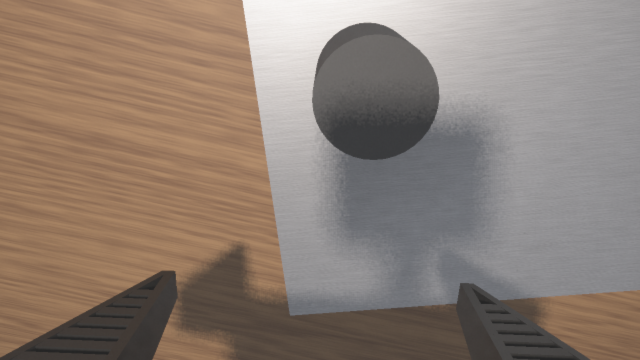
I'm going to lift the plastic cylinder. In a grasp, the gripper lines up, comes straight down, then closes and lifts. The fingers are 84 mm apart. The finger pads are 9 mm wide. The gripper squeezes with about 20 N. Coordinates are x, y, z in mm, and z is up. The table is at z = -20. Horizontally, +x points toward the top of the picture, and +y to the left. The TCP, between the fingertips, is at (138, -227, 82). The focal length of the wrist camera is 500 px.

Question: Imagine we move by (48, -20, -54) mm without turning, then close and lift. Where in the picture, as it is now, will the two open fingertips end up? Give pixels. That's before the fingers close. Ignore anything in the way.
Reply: (259, 88) and (491, 97)

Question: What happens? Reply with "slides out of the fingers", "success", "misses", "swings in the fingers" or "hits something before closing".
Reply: success

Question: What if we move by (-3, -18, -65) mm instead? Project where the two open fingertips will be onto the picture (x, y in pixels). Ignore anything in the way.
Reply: (262, 204) and (462, 212)

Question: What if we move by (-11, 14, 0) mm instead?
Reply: (134, 313) and (407, 325)
